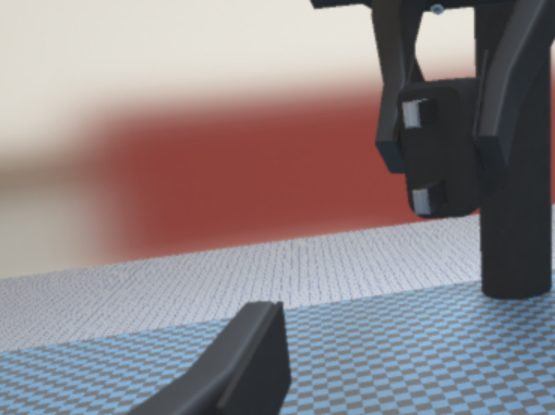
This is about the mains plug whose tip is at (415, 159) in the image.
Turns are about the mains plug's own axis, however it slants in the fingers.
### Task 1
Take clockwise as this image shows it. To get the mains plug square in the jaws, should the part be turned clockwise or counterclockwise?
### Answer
clockwise
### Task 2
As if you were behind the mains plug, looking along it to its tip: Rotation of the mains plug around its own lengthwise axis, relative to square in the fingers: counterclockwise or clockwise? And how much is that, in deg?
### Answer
clockwise, 1.9 degrees
